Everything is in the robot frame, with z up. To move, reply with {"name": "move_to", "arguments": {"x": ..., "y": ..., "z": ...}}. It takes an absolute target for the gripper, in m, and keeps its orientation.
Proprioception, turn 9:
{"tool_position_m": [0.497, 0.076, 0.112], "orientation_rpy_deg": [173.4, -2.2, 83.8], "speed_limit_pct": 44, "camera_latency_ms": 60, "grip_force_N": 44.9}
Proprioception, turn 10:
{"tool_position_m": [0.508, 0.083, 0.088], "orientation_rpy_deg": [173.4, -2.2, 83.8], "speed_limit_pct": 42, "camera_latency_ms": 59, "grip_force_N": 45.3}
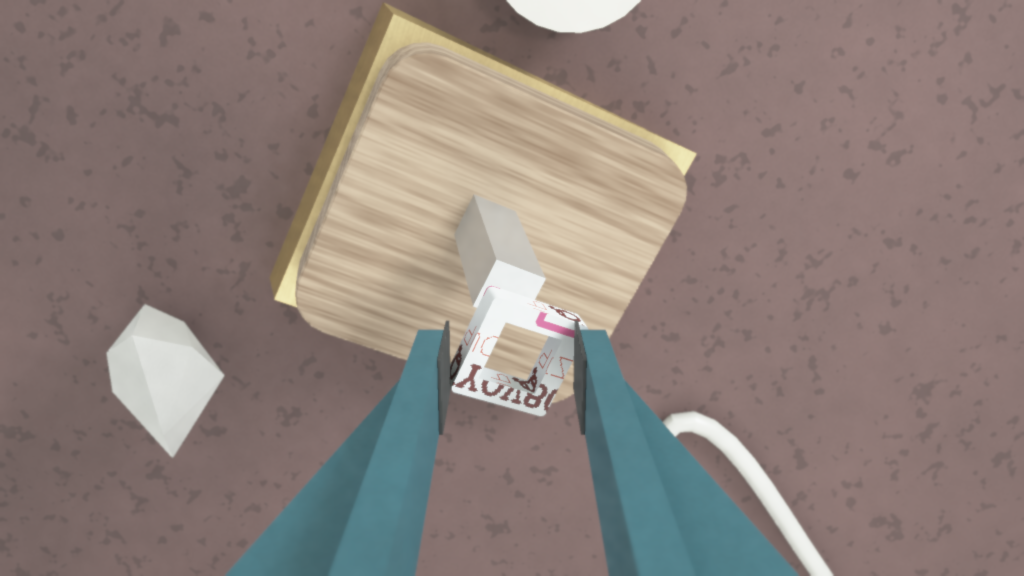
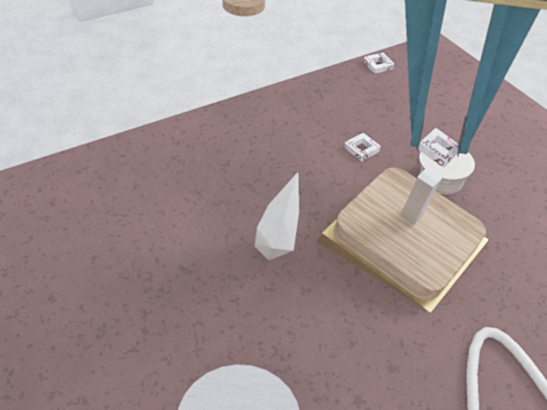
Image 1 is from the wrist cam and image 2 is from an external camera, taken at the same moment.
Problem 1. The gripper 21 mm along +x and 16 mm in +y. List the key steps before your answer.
Now at [0.508, 0.083, 0.088]
Move by [0.021, 0.016, 0.000]
x: 0.508 + 0.021 = 0.529
y: 0.083 + 0.016 = 0.099
z: 0.088 + 0.000 = 0.088
Answer: {"name": "move_to", "arguments": {"x": 0.529, "y": 0.099, "z": 0.088}}

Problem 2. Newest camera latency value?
59 ms

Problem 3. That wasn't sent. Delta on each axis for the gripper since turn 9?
[0.011, 0.007, -0.024]
